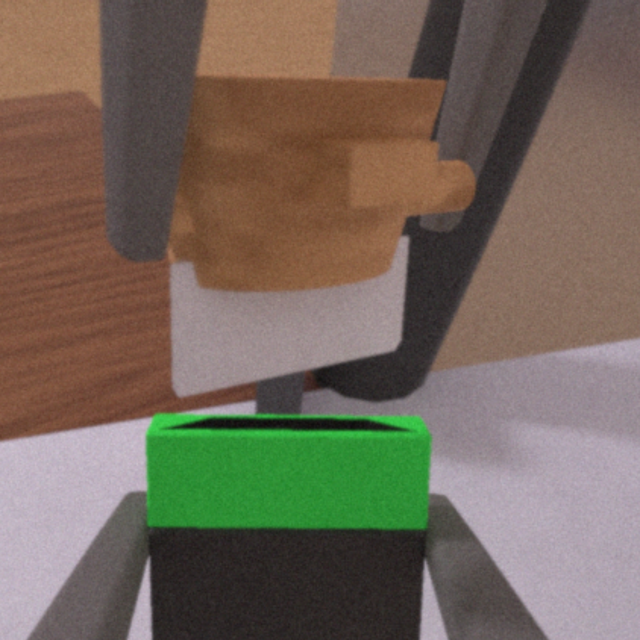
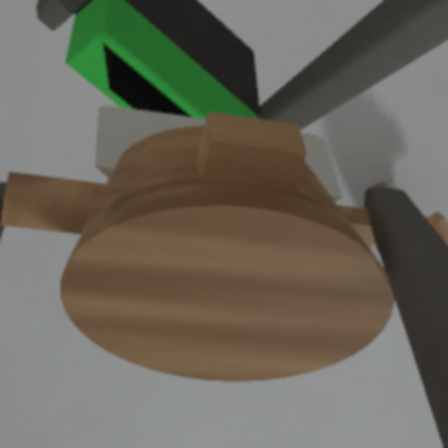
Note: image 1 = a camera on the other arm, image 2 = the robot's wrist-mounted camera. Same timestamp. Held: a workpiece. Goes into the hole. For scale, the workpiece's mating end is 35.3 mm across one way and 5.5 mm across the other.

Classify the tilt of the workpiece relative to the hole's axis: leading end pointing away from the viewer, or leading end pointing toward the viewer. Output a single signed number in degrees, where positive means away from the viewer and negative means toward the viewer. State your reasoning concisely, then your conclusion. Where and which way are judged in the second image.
If it were straight, the workpiece would be seen about 38° from end-on
It's seen about 34° from end-on
Its tail end leans 38 - 34 = 4° toward the viewer, so its leading end points away from the viewer
So: 4
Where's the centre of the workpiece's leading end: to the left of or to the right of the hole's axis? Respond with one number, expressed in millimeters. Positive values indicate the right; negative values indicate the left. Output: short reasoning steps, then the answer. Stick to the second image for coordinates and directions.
Leading end at (209, 134), hole at (169, 118)
Gap along the axis ≈ 10.6 mm
Pushed straight in, it lands at (208, 94)
Its miss has a component of 38.4 px to the right
Scale that way ≈ 6.05 px/mm
Offset = 38.4 / 6.05 = 6.3 mm
So: 6.3
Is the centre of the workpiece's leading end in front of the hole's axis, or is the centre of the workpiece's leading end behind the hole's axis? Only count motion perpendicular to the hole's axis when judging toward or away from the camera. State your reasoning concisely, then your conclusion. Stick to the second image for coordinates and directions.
The second image: leading end at (209, 134), hole at (169, 118)
The first image: leading end at (284, 365), hole at (288, 423)
Let g be the gap along the axis, d the offset away from the second image's camera, and s the offset to the right in the second image
s ≈ 6.3 mm
In the second image it looks 2.3 mm out along the axis: 0.61 g + 0.79 d - 0.03 s = 2.3
In the first image it looks 7.5 mm out along the axis: 0.95 g + 0.22 d - 0.23 s = 7.5
Solving: g = 10.6 mm, d = -5.0 mm
So: in front
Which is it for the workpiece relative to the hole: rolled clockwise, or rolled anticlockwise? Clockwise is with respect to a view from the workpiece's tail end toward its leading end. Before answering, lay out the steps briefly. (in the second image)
Across its leading end, its midline runs from (106, 120) to (308, 148)
Matched to the hole, that would run from (135, 71) to (277, 192)
So it's rolled about 35° anticlockwise
So: anticlockwise
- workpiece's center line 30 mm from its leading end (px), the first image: (291, 126)
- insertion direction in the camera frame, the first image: [-0.01, 0.97, 0.24]
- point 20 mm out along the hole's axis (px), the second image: (167, 200)
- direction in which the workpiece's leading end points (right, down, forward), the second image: [-0.07, -0.46, 0.88]
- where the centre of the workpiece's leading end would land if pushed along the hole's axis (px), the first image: (283, 443)
